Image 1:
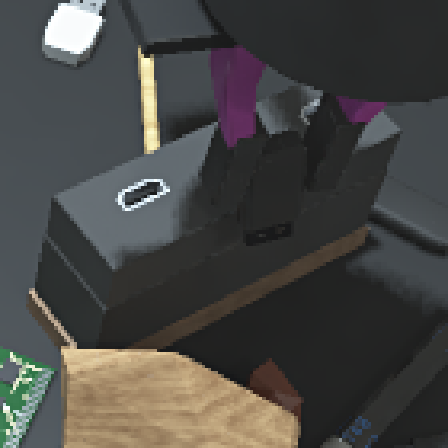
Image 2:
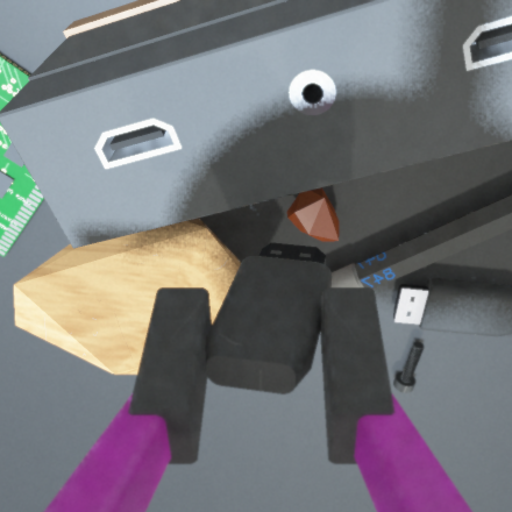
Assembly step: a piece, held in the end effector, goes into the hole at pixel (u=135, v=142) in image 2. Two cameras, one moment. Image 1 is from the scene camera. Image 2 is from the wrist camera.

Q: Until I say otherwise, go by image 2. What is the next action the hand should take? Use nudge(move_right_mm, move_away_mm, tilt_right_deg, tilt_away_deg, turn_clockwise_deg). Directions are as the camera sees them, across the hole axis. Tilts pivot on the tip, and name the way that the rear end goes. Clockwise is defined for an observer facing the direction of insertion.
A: nudge(-36.9, -15.3, 9, 2, -17)
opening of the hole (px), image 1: [141, 193]
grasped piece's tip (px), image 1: [267, 236]
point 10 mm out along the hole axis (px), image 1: [146, 172]
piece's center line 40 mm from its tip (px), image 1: [274, 145]
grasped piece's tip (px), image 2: [294, 253]
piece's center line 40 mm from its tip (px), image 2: [252, 370]
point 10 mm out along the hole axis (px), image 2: [123, 165]
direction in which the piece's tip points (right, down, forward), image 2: [0.19, -0.52, 0.83]
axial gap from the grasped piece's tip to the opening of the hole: 1.1 mm
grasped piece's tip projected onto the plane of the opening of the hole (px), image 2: [294, 250]
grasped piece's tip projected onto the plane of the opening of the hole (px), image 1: [266, 238]
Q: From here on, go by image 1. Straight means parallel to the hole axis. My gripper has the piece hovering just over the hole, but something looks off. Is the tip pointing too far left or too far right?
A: Too far right.
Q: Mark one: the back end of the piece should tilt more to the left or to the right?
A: right
